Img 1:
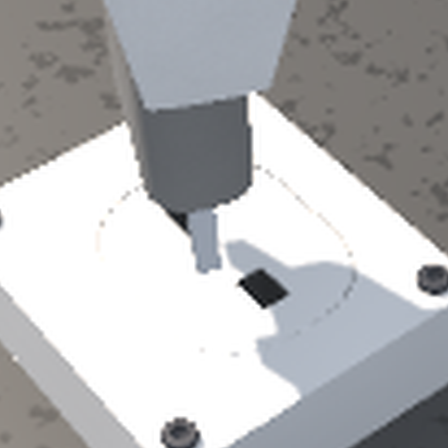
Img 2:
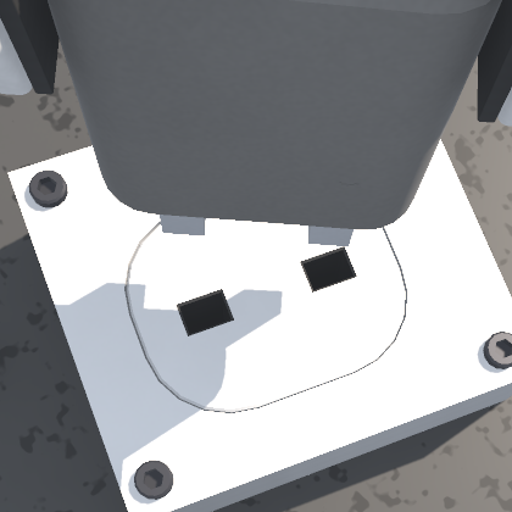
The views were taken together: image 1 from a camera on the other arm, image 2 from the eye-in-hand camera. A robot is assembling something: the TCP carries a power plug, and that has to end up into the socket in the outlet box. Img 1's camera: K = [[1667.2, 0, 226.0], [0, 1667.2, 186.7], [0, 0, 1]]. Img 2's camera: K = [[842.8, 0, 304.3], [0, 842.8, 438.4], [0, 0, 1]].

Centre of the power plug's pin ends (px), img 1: [193, 215]
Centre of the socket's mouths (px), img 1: [224, 251]
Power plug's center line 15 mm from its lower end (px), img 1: [185, 149]
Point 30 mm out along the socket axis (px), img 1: [214, 124]
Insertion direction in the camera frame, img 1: [0.05, 0.71, 0.71]
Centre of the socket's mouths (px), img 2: [267, 290]
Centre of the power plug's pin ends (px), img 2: [256, 229]
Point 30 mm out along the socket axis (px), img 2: [270, 210]
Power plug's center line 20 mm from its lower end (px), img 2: [261, 162]
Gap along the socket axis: 12.4 mm
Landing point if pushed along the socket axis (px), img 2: [256, 260]
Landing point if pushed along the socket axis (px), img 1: [197, 265]

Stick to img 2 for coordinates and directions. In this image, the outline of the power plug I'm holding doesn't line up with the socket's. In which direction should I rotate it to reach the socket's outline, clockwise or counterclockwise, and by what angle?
Counterclockwise, 24°.

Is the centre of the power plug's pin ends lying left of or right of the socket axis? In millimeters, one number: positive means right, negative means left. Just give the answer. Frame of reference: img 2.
-1.9

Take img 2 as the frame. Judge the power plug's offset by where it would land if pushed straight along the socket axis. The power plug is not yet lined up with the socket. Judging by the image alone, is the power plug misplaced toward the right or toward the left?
Toward the left

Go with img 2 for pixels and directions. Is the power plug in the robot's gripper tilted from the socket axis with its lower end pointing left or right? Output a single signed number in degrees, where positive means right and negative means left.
-1

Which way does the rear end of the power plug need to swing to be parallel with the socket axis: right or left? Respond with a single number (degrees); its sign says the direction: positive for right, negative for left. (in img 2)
-1

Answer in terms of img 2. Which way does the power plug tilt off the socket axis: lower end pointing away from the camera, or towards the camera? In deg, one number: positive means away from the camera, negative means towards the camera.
-1

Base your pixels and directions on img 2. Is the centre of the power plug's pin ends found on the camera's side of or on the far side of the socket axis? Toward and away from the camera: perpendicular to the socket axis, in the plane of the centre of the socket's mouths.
Far side

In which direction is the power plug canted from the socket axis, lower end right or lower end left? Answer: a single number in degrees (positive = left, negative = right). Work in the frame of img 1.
-1
